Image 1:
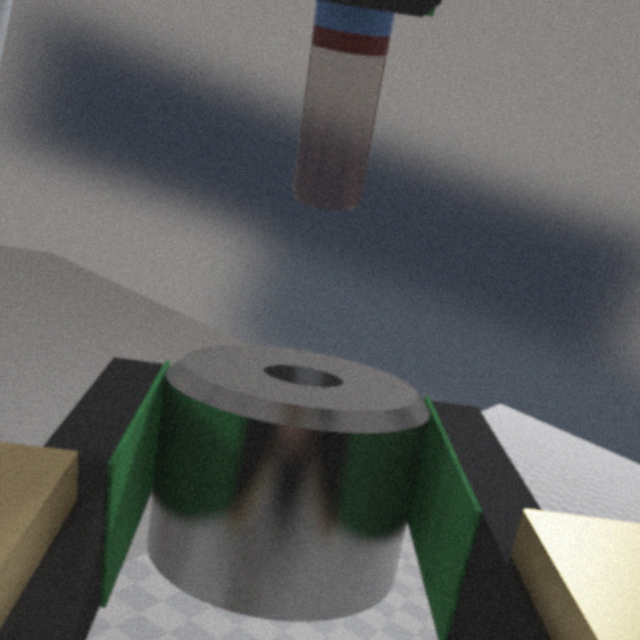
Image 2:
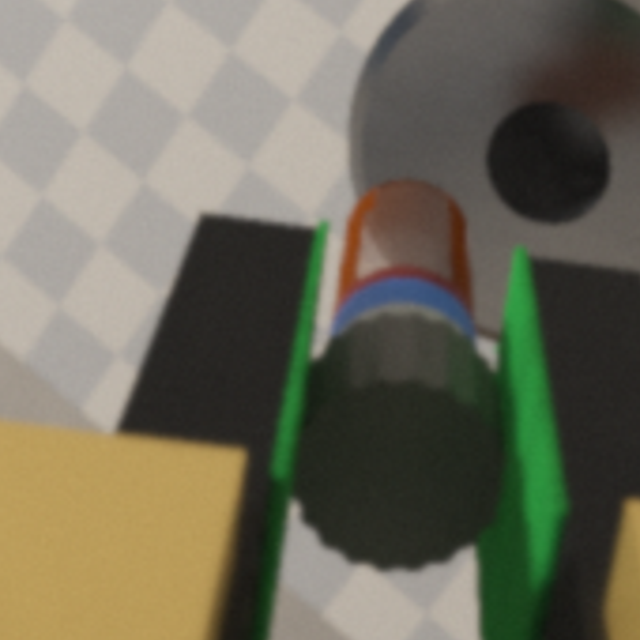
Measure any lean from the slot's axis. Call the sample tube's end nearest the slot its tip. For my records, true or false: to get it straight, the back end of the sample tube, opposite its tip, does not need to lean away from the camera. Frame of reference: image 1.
False

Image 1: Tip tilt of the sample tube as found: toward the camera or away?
As found, the tip is tilted 17° away from the camera.

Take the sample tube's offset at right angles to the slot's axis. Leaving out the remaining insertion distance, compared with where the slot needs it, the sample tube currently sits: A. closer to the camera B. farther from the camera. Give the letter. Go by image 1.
B

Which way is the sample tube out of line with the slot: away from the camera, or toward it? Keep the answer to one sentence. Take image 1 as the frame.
It is out of line away from the camera.

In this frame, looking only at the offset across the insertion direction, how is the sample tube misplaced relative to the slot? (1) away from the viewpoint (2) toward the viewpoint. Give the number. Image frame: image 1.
1

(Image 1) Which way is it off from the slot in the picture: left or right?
Left
